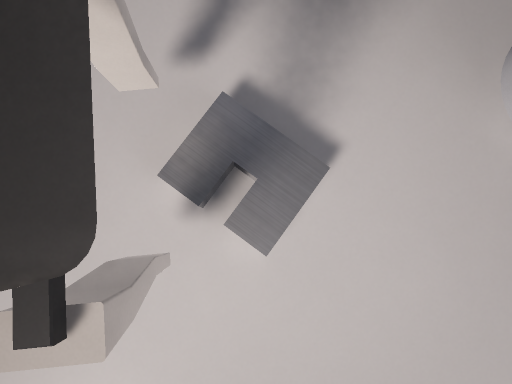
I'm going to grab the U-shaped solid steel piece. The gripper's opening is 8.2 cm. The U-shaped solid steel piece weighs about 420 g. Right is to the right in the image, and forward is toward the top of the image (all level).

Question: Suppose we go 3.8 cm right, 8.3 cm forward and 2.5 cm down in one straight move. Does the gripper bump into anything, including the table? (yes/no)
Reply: yes
